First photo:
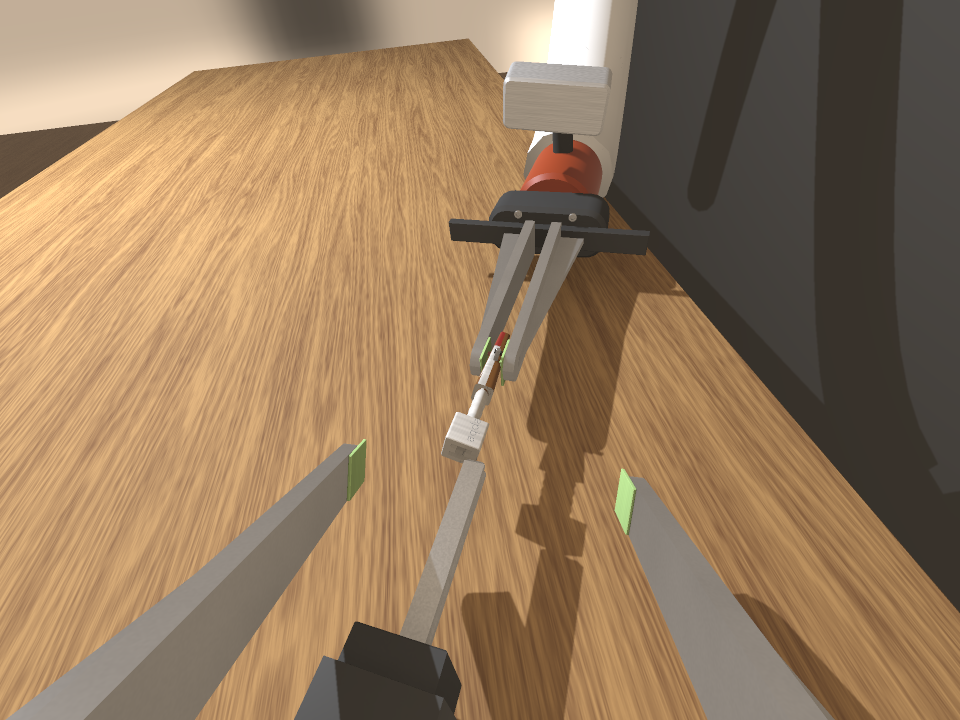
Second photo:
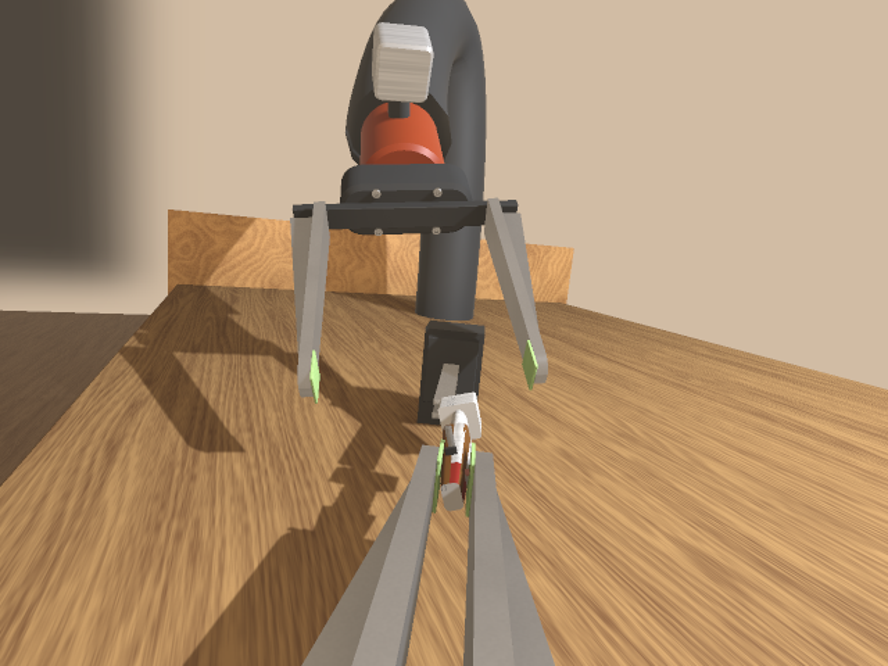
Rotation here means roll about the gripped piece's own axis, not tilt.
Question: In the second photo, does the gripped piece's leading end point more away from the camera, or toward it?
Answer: Away
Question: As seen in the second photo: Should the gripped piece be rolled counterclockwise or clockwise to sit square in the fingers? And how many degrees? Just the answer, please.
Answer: Clockwise, 17 deg
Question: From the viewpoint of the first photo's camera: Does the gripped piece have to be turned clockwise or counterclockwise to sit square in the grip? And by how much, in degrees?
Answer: Counterclockwise, 17 deg
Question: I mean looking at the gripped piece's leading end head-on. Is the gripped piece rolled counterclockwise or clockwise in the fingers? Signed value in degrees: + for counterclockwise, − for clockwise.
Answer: -17
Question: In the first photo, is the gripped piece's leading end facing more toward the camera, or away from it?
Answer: Toward
